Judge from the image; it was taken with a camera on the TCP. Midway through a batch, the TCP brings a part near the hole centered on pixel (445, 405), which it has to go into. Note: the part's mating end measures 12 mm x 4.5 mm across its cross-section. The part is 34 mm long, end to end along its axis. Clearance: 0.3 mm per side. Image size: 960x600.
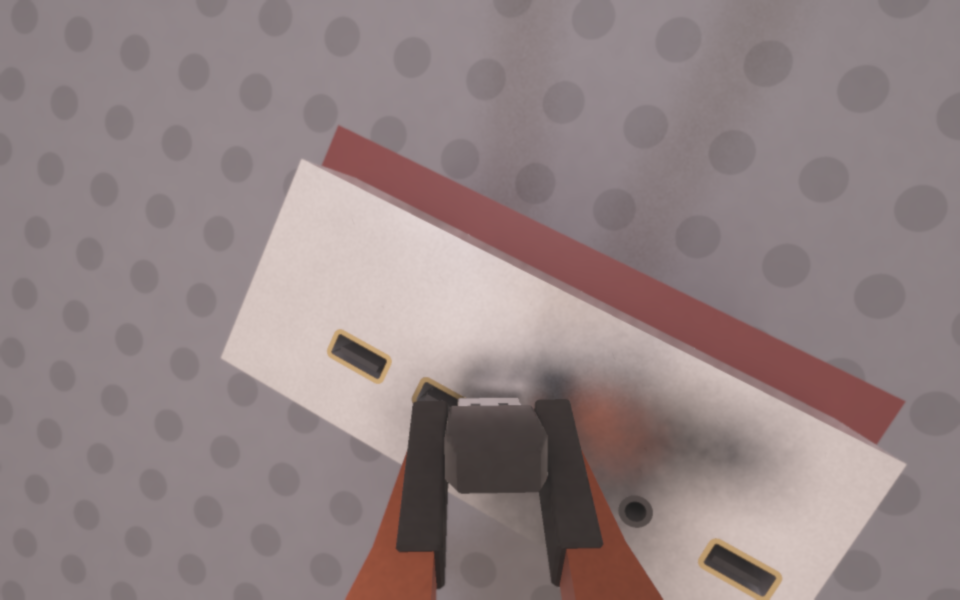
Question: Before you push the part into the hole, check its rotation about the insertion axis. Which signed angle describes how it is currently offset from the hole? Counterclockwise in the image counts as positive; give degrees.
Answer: +27°
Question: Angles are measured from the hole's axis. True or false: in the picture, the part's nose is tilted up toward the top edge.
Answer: False
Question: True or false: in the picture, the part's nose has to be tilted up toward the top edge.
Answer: True
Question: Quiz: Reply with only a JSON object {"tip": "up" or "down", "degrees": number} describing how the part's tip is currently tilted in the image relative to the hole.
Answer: {"tip": "down", "degrees": 3}
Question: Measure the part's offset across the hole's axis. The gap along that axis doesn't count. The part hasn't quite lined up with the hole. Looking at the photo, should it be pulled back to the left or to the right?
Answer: It should be pulled back to the left.
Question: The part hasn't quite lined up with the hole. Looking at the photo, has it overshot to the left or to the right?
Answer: It has overshot to the right.
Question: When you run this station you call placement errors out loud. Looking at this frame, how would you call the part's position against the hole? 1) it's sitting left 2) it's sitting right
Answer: 2
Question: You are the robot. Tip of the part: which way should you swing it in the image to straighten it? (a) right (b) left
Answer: a
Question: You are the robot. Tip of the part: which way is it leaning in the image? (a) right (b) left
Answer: b
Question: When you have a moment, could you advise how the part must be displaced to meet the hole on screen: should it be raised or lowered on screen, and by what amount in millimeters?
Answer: Lowered, 0.9 mm
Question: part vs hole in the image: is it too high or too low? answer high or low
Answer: high
